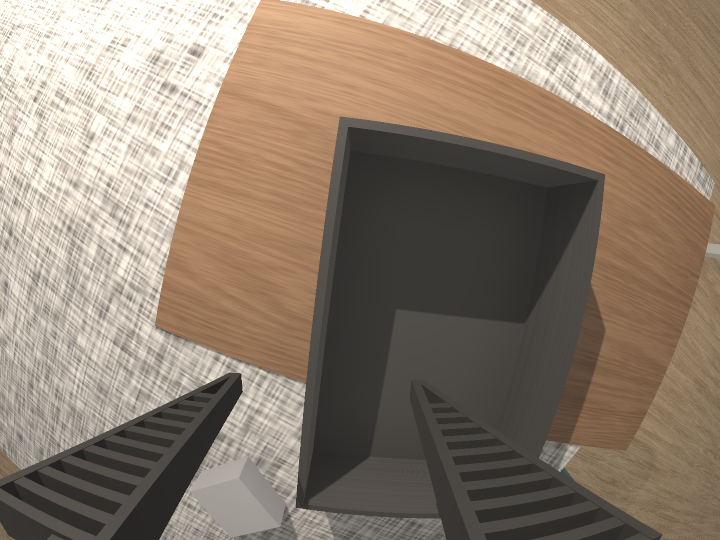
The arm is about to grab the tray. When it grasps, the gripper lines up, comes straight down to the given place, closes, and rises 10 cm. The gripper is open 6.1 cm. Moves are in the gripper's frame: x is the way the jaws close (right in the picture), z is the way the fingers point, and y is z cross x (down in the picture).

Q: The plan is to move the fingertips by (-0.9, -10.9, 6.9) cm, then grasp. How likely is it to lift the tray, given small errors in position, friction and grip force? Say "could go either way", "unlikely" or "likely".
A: unlikely

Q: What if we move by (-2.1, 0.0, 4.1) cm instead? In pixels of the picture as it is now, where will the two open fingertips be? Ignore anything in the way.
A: (225, 342) and (352, 349)

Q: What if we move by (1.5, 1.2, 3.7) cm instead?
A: (297, 374) and (428, 376)

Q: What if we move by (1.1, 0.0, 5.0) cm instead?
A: (292, 341) and (417, 344)

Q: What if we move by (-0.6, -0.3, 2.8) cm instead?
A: (246, 347) and (387, 352)
